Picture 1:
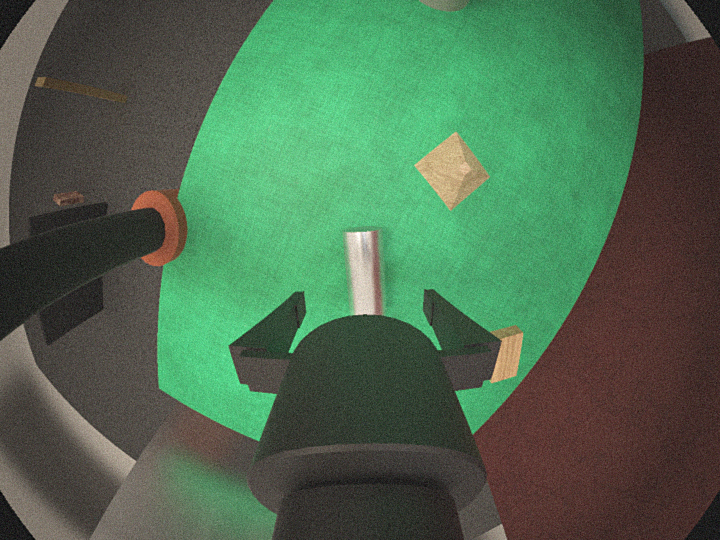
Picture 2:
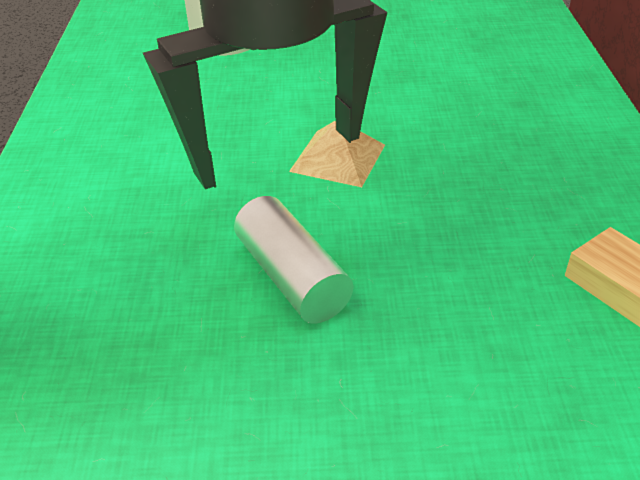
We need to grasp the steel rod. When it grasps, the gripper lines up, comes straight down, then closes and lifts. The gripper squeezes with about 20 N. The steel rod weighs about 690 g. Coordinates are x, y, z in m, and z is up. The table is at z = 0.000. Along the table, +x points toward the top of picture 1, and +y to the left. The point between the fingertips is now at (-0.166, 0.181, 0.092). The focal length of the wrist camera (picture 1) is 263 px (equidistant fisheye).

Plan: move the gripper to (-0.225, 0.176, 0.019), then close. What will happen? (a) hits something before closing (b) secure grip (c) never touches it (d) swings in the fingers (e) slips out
c

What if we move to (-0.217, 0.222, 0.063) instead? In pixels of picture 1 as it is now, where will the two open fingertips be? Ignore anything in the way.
(272, 340) and (363, 341)

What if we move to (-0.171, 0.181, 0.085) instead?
(307, 305) and (420, 303)

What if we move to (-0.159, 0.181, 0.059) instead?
(313, 277) and (415, 275)

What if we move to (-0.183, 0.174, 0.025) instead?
(328, 290) and (413, 288)
